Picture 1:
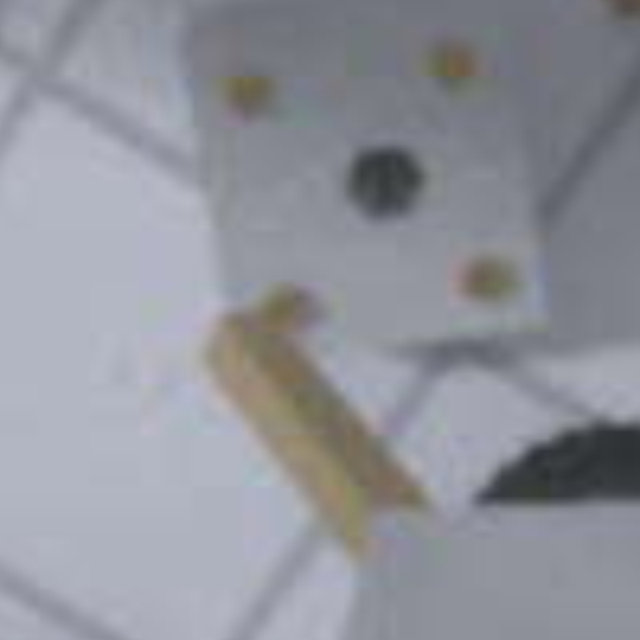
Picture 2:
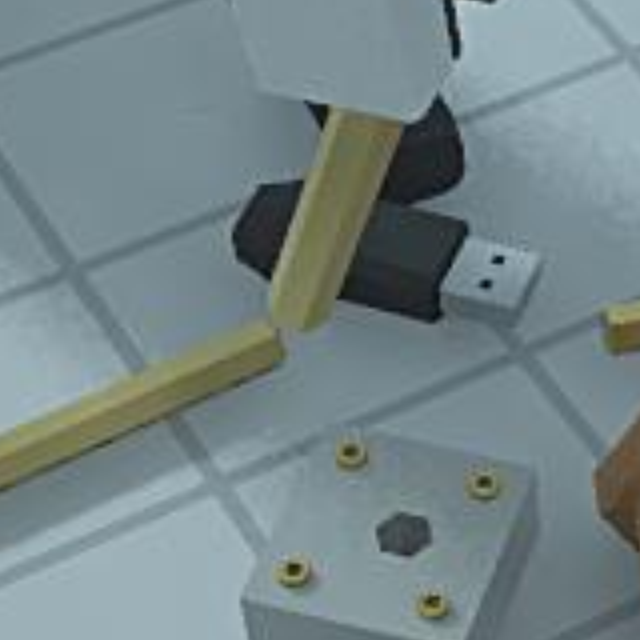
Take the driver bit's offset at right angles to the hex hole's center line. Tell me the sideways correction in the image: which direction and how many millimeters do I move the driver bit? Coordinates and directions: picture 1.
Right, 10.3 mm
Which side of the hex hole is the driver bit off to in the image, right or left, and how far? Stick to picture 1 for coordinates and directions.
Left, 10.3 mm
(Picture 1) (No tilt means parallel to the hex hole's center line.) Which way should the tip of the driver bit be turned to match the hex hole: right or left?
Right
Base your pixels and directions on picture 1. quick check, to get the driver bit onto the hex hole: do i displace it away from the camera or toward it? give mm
toward the camera, 2.5 mm
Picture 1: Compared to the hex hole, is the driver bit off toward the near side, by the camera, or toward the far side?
Toward the far side, 2.5 mm.
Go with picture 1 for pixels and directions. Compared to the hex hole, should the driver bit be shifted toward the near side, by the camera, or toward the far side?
Toward the near side, 2.5 mm.
